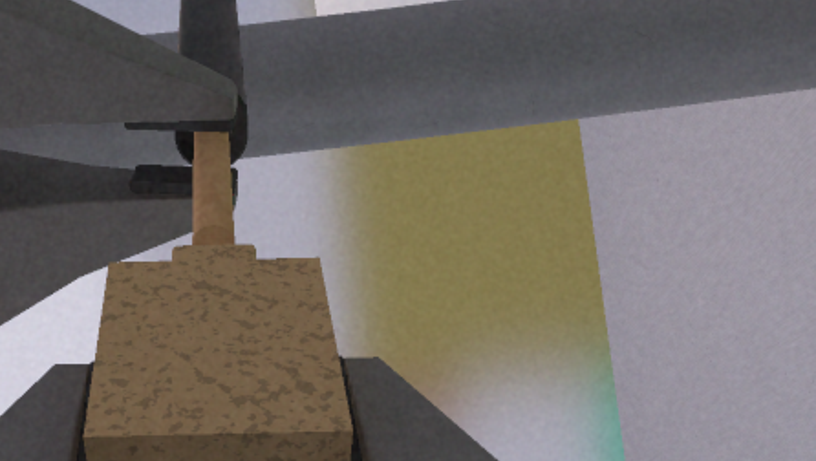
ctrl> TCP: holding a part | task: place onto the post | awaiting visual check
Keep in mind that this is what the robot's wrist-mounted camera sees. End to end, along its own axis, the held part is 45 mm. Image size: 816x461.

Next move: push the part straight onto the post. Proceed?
Yes. It's lined up and straight, so slide it straight on.

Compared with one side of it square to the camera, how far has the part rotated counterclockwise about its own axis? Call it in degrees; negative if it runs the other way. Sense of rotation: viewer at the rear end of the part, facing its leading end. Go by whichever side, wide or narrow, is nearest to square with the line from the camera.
0
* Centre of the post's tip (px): [213, 254]
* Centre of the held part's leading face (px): [214, 290]
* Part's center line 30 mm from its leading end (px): [218, 435]
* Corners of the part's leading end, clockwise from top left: [171, 244], [255, 242], [254, 333], [176, 334]
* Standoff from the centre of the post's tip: 9 mm
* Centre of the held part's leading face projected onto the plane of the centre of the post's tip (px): [214, 256]
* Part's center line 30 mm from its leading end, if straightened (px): [218, 435]
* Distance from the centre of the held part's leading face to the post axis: 0 mm
